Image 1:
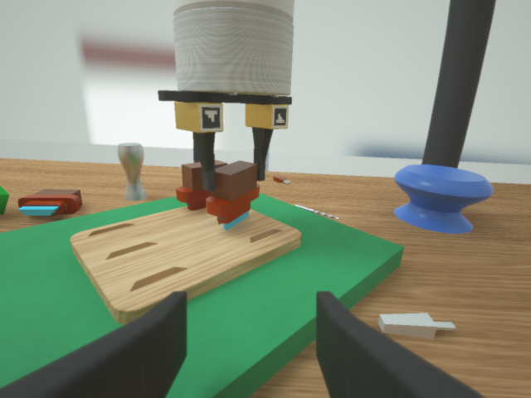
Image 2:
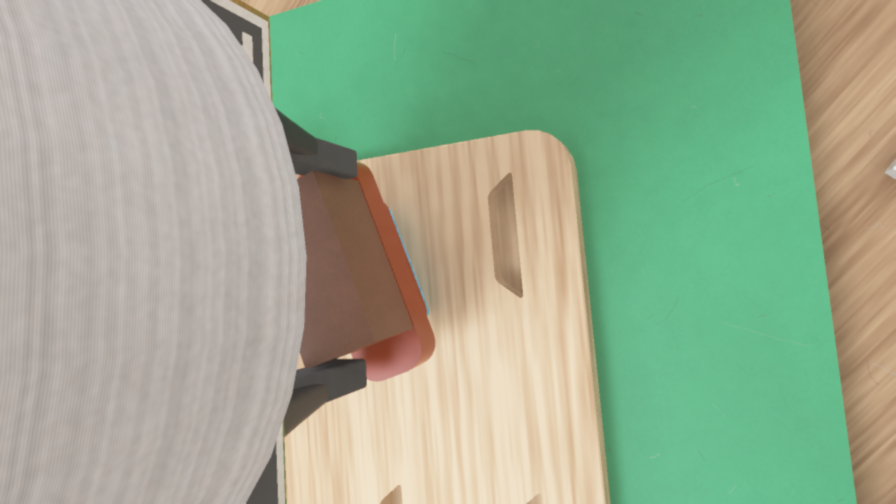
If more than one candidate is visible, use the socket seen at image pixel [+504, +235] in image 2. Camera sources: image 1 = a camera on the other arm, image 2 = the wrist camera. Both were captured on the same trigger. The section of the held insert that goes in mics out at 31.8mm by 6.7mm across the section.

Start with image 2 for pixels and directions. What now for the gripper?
Swing the held insert's rear end 3° away from the camera, pivoting on its leading end. Turn it 17° clockwise, as seen from its rear end. Shift the held insert 8.8 mm up in the image and 28.8 mm towards the camera. Then slide it straight in.

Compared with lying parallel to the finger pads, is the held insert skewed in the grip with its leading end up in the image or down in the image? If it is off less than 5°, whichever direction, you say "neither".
neither
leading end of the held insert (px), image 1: (234, 222)
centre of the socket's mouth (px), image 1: (264, 234)
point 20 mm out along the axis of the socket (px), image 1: (265, 209)
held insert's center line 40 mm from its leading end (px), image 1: (235, 173)
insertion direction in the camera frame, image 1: [-0.04, 0.94, 0.33]
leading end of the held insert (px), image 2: (399, 264)
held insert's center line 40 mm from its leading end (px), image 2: (322, 269)
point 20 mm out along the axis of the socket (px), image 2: (479, 232)
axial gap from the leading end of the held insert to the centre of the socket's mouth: 0.9 mm
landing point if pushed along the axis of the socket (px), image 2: (401, 263)
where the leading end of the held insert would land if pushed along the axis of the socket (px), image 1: (234, 223)

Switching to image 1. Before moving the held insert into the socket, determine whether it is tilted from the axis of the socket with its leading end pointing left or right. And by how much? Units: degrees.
left, 1°

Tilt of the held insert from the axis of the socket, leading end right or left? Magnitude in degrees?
left, 1°
